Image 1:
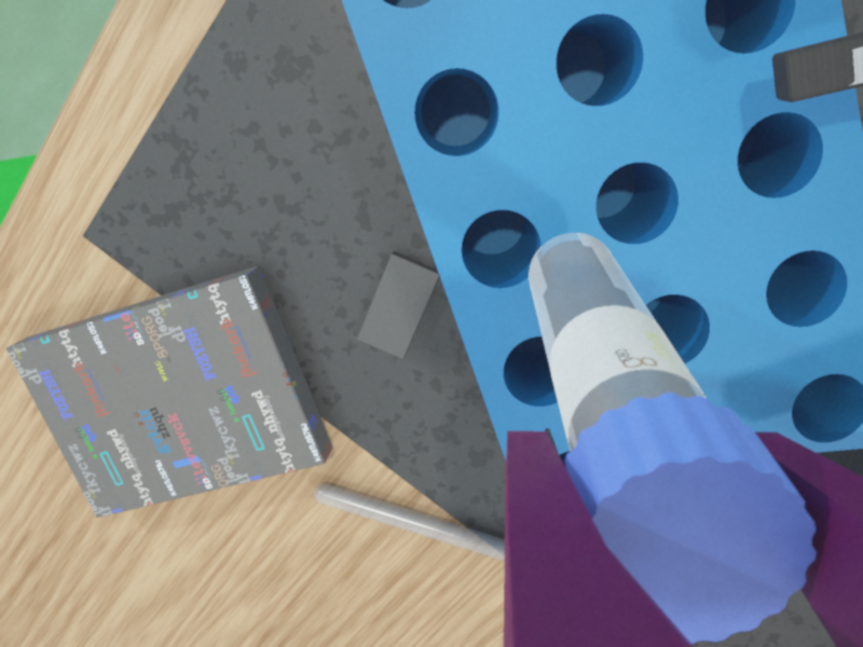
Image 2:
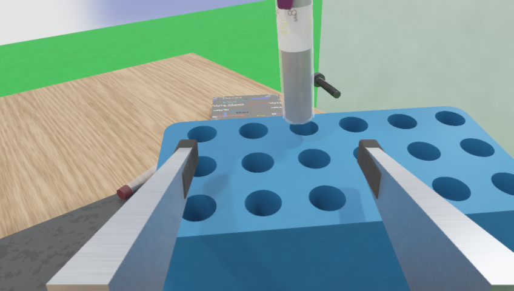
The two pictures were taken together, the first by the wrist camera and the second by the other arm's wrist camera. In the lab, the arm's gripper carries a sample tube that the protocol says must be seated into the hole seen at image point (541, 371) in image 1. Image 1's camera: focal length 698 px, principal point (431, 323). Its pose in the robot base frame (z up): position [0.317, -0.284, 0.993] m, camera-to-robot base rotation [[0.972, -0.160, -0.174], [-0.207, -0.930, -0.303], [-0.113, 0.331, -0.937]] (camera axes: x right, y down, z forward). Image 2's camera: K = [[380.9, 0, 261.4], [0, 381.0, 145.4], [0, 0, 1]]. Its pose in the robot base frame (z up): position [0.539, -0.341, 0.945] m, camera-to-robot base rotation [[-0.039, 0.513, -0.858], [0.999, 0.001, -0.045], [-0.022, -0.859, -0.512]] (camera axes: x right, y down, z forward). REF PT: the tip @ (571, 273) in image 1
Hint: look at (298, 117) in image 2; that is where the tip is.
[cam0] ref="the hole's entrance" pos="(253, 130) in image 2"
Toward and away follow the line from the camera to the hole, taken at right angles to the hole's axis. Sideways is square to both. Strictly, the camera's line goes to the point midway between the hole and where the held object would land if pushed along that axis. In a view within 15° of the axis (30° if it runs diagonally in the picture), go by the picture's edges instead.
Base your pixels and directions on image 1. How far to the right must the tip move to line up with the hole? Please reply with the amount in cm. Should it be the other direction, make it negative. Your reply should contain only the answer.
-1.67

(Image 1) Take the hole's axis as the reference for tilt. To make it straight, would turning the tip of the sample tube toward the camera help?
No

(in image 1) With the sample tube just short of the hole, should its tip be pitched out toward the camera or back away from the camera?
Back away from the camera

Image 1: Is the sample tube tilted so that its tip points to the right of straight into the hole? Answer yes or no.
yes

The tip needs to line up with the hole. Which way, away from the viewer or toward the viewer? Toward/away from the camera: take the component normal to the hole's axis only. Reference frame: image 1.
away

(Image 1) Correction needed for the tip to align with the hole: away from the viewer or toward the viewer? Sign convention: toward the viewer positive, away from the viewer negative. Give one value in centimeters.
-2.62

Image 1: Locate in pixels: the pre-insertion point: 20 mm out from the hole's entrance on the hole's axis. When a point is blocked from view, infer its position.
(551, 403)

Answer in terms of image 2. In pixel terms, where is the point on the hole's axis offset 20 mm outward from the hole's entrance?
(252, 105)

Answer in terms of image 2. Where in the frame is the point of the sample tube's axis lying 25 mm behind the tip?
(297, 81)

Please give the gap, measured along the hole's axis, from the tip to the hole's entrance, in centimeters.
1.68

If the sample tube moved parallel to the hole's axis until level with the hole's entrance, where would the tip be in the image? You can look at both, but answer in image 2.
(297, 139)

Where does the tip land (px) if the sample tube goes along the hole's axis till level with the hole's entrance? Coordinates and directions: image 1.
(560, 257)

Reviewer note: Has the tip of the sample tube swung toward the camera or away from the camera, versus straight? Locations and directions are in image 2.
The tip has swung 2° toward the camera.

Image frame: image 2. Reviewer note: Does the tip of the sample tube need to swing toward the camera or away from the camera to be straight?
The tip needs to swing 2° away from the camera.
